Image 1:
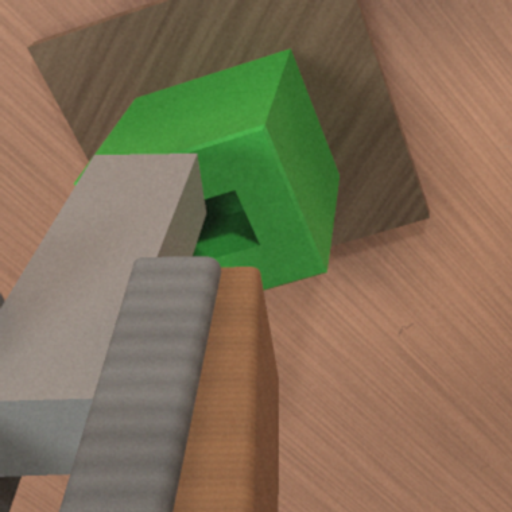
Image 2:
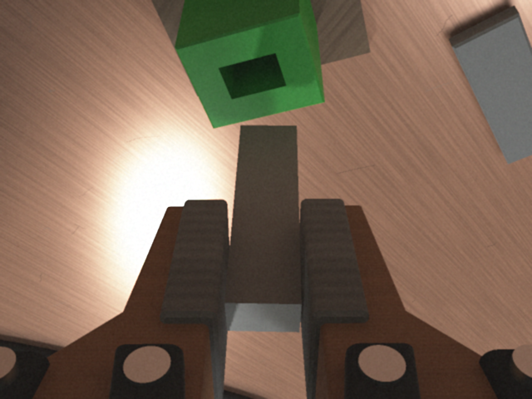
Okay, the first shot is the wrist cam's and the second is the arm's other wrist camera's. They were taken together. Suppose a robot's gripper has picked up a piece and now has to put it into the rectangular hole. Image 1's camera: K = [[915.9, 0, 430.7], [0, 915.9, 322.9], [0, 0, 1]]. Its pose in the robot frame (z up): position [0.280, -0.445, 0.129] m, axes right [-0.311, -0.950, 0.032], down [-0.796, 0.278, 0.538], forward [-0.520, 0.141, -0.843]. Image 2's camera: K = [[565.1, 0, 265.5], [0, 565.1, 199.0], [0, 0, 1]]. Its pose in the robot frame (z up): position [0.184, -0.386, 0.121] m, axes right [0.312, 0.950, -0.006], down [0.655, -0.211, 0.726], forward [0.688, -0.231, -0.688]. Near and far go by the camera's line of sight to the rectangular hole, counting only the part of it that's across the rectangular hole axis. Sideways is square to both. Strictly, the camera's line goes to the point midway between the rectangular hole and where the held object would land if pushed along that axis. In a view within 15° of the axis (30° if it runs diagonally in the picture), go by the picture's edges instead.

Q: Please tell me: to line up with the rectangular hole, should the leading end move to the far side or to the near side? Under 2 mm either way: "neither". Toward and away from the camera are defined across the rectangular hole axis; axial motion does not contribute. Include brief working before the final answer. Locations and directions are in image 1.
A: Image 1: leading end at (151, 184), rectangular hole at (204, 231)
Image 2: leading end at (268, 139), rectangular hole at (252, 77)
Let g be the gap along the axis, d the offset away from image 1's camera, and s the offset to the right in image 1
s ≈ -7.1 mm
In image 1 it looks -2.5 mm out along the axis: 0.49 g + 0.87 d + 0.06 s = -2.5
In image 2 it looks 11.4 mm out along the axis: 0.56 g - 0.74 d - 0.37 s = 11.4
Solving: g = 7.2 mm, d = -6.4 mm
So: far side

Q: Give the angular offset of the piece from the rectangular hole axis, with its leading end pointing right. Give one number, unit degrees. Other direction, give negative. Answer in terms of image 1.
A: -2

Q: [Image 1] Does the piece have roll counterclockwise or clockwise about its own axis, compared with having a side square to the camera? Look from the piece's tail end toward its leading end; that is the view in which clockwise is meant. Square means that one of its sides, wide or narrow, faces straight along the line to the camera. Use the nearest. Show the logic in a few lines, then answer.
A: Across its leading end, its midline runs from (101, 185) to (201, 183)
Square to the camera, that would run from (102, 162) to (198, 206)
So it's rolled about 30° counterclockwise
So: counterclockwise

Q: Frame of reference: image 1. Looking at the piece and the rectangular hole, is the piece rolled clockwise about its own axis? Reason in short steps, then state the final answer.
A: Across its leading end, its midline runs from (101, 185) to (201, 183)
Matched to the rectangular hole, that would run from (106, 198) to (197, 170)
So it's rolled about 17° clockwise
So: yes

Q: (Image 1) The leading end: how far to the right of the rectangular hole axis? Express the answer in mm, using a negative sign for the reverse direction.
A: -7.1

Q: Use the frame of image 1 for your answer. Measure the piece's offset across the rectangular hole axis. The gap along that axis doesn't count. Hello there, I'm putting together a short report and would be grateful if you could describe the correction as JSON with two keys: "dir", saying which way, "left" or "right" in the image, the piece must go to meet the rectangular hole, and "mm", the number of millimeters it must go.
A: {"dir": "right", "mm": 7.1}

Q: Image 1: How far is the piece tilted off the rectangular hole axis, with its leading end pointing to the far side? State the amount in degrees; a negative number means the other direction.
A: -1
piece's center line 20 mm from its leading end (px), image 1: (104, 287)
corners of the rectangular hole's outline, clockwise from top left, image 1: (146, 216), (235, 190), (260, 245), (174, 270)
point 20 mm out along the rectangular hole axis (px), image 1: (168, 323)
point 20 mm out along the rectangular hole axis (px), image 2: (250, 148)
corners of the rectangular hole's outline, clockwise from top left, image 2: (218, 68), (275, 52), (286, 85), (231, 99)
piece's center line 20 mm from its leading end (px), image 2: (266, 216)
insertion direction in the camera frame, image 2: [0.01, -0.73, 0.69]
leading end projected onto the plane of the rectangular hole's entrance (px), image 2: (268, 115)
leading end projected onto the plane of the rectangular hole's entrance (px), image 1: (166, 158)
